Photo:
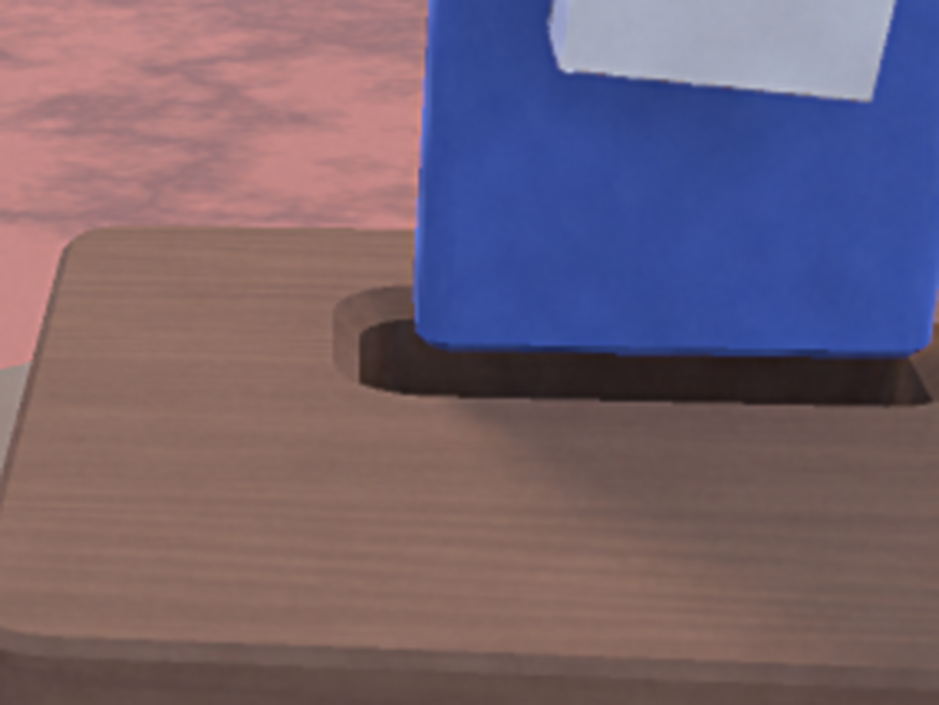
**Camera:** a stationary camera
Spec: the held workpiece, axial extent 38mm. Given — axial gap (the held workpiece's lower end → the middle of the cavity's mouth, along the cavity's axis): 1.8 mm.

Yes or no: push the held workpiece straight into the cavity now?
Yes. It's lined up and straight, so slide it straight in.
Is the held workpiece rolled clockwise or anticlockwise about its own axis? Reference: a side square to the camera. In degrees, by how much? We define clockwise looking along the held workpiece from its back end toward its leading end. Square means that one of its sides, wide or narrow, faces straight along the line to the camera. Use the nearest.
8 degrees anticlockwise
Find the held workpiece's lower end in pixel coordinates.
(661, 321)
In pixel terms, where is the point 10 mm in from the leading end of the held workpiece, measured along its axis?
(674, 185)
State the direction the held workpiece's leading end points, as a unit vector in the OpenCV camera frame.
[0.04, 0.89, 0.45]
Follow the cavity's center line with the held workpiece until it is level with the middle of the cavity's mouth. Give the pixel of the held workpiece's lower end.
(658, 345)
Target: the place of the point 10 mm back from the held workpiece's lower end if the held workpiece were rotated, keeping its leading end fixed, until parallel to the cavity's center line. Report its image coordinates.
(675, 185)
